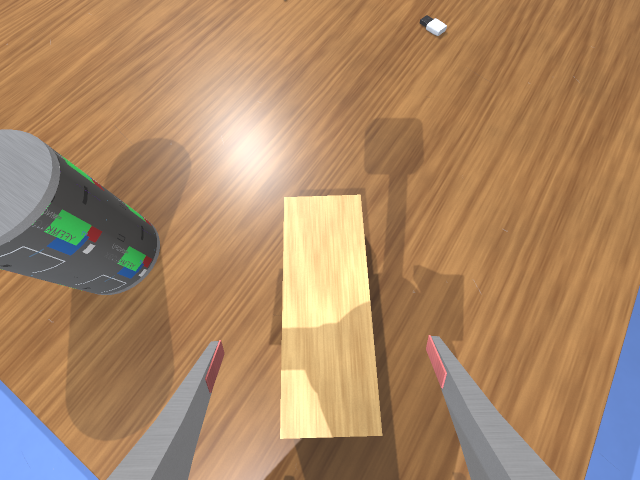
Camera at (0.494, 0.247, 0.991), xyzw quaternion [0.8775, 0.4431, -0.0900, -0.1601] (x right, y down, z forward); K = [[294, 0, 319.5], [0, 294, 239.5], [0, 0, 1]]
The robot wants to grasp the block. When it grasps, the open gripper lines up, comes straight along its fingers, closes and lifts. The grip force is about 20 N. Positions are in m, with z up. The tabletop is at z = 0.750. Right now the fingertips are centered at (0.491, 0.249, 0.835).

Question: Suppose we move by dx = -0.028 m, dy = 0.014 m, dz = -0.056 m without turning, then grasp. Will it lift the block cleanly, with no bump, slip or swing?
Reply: Yes
